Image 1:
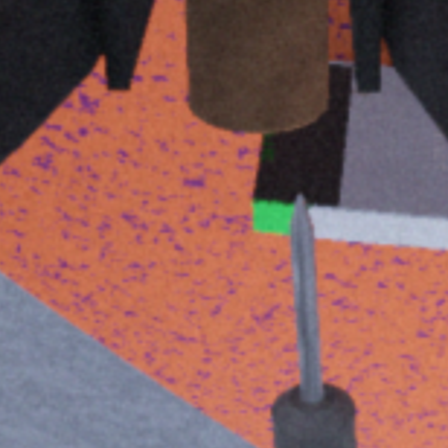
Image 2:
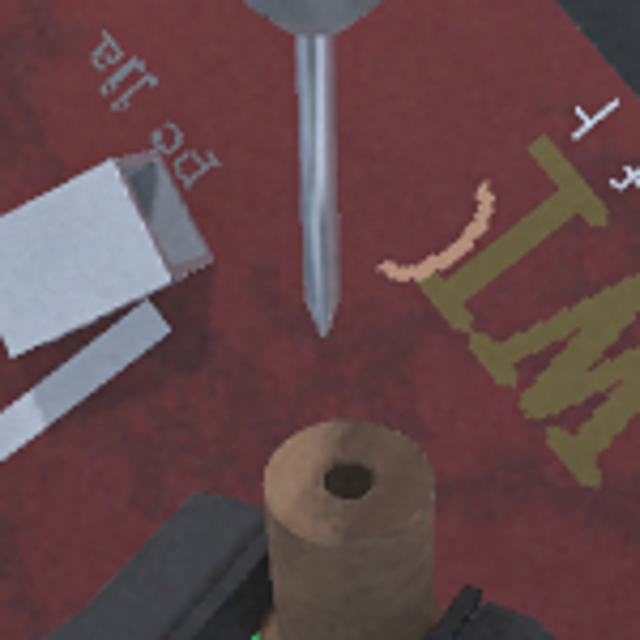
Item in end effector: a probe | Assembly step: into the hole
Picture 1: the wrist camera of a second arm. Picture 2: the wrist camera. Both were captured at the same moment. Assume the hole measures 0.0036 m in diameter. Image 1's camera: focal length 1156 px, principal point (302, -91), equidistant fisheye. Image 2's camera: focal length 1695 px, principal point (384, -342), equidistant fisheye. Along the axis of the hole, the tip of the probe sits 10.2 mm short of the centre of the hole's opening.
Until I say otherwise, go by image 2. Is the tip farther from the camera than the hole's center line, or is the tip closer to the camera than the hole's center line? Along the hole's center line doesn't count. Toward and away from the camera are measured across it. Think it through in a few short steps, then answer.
Image 2: tip at (323, 336), hole at (348, 478)
Image 1: tip at (299, 194), hole at (258, 107)
Let g be the gap along the axis, d the offset away from image 2's camera, and s the offset to the right in image 2
s ≈ -1.4 mm
In image 2 it looks 10.1 mm out along the axis: 0.63 g + 0.78 d + 0.01 s = 10.1
In image 1 it looks 8.2 mm out along the axis: 0.92 g - 0.32 d - 0.21 s = 8.2
Solving: g = 10.2 mm, d = 4.7 mm
Answer: Farther
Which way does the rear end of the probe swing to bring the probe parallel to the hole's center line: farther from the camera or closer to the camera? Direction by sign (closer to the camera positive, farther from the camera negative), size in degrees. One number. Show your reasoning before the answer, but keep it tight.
Tip at (323, 336)
20 mm back along its center line: (316, 93)
If it were straight, that would be at (314, 114)
The difference has a component of 22.5 px farther from the camera
At about 9.78 px/mm, that's 22.5 / 9.78 = 2.3 mm
Its rear end leans asin(2.3 / 20) = 7° that way, so its tip points closer to the camera
Answer: 7
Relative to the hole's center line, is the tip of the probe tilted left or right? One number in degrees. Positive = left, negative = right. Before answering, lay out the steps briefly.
Tip at (323, 336)
20 mm back along its center line: (316, 93)
If it were straight, that would be at (314, 114)
The difference has a component of 2.6 px right
At about 15.97 px/mm, that's 2.6 / 15.97 = 0.2 mm
Its rear end leans asin(0.2 / 20) = 1° that way, so its tip points left
Answer: 1
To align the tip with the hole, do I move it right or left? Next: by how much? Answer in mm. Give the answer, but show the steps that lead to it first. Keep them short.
Tip at (323, 336), hole at (348, 478)
Gap along the axis ≈ 10.2 mm
Pushed straight in, it lands at (327, 430)
Its miss has a component of 19.6 px left
Scale that way ≈ 13.96 px/mm
Offset = 19.6 / 13.96 = 1.4 mm
Answer: 1.4 mm right
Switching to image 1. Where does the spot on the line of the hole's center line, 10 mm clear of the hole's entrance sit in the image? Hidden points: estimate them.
(259, 208)
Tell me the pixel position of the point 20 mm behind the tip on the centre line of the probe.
(309, 356)
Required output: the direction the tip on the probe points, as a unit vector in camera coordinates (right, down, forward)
[-0.05, -0.95, -0.32]
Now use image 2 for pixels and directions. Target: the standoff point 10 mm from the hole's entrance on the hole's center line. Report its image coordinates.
(345, 386)
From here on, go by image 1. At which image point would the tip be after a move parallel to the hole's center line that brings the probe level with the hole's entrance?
(299, 93)
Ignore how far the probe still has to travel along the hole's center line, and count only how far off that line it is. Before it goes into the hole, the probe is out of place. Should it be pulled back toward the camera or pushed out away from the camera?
Pulled back
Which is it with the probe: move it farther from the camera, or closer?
Move it closer to the camera, 3.2 mm.
